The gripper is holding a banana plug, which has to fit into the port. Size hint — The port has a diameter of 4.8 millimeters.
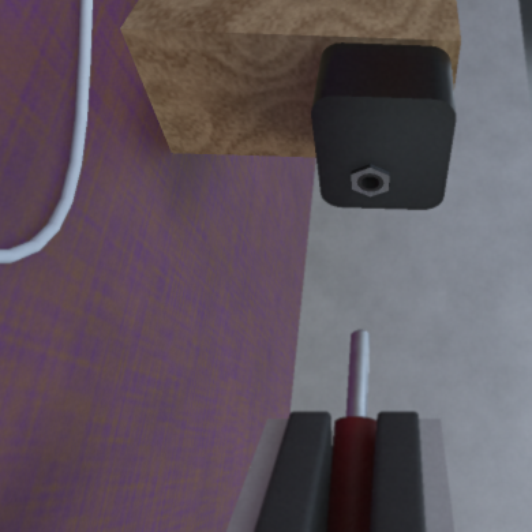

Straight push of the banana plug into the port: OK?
Yes. It's lined up and straight, so slide it straight in.
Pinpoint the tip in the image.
(360, 332)
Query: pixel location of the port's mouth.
(370, 182)
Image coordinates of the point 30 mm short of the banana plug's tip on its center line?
(352, 495)
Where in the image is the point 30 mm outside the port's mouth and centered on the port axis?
(364, 282)
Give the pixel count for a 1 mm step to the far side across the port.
2.6
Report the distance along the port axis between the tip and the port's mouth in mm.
42 mm
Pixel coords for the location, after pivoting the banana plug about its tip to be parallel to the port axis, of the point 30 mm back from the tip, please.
(350, 494)
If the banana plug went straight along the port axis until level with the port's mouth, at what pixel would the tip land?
(369, 183)
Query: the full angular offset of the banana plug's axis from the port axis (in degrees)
1 degree
